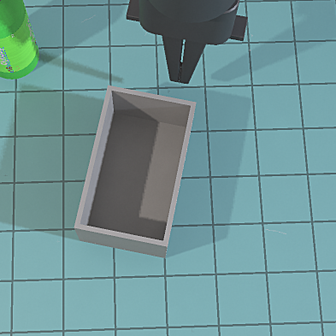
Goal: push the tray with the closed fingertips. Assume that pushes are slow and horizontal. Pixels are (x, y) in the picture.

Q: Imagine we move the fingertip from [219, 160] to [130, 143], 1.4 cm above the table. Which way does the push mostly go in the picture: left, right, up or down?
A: left

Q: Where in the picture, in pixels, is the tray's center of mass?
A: [137, 174]

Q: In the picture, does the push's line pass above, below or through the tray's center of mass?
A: Above it

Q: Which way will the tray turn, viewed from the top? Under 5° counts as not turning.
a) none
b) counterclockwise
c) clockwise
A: b
